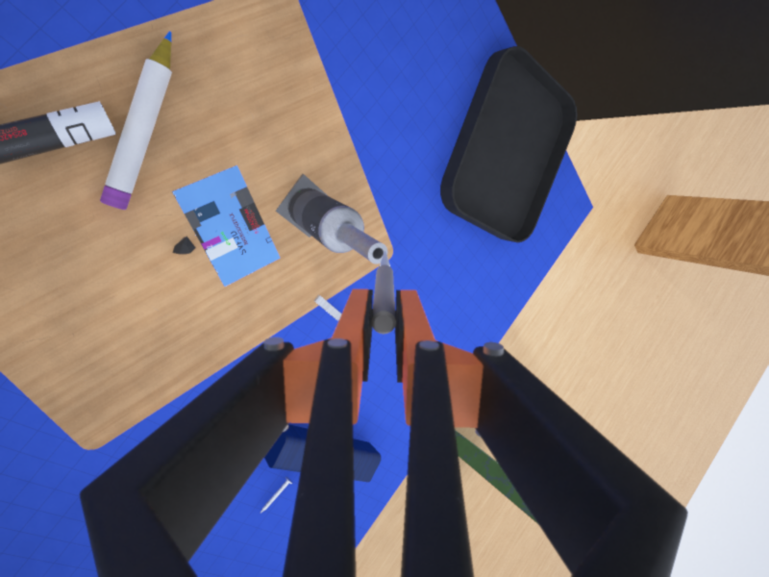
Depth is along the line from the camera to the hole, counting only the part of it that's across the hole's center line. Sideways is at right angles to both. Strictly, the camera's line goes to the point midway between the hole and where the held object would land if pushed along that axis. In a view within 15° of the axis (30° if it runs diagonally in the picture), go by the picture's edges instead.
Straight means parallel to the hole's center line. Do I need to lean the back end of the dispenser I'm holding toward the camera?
No.
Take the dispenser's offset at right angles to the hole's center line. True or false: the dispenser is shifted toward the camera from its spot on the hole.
False
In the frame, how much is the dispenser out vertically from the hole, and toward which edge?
3.1 mm, toward the top edge
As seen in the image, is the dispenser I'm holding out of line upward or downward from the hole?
upward
